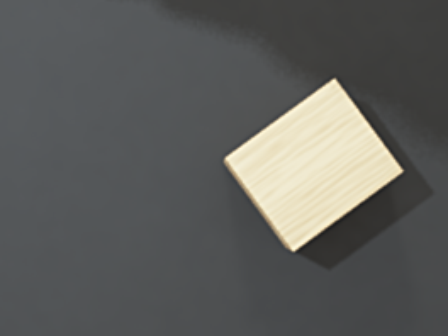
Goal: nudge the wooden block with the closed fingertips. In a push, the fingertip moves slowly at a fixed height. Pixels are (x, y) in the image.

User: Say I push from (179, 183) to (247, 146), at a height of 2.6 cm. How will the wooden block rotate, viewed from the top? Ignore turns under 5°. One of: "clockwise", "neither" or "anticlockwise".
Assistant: clockwise
